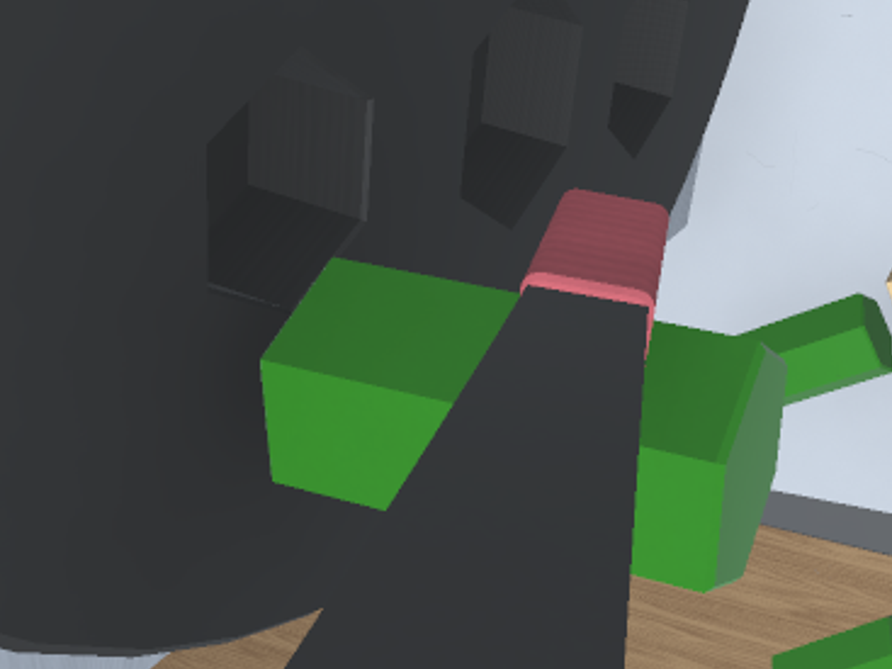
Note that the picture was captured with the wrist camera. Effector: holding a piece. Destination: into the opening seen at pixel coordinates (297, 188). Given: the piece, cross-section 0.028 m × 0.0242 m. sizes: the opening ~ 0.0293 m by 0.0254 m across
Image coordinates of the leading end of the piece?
(334, 373)
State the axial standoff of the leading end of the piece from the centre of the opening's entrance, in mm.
7 mm
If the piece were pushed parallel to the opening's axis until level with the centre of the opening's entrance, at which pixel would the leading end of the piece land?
(281, 355)
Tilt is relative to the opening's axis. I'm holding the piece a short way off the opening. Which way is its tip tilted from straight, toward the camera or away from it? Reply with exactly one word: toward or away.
away
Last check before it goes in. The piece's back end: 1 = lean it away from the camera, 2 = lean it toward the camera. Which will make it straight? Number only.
1
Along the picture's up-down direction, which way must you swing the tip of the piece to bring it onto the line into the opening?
Upward
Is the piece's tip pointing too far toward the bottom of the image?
Yes
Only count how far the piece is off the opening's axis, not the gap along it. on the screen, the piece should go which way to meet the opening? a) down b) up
b
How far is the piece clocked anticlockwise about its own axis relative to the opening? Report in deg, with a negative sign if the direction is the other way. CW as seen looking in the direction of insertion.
0
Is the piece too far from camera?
Yes
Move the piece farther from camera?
No
